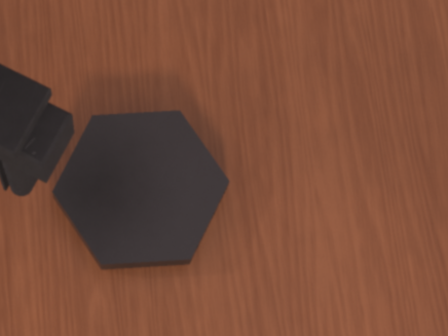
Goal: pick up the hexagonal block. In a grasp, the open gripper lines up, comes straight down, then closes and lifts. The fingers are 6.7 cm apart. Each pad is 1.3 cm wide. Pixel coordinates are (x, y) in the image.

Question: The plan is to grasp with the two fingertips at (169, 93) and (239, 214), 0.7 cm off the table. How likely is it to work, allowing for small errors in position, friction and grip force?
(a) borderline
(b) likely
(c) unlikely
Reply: a
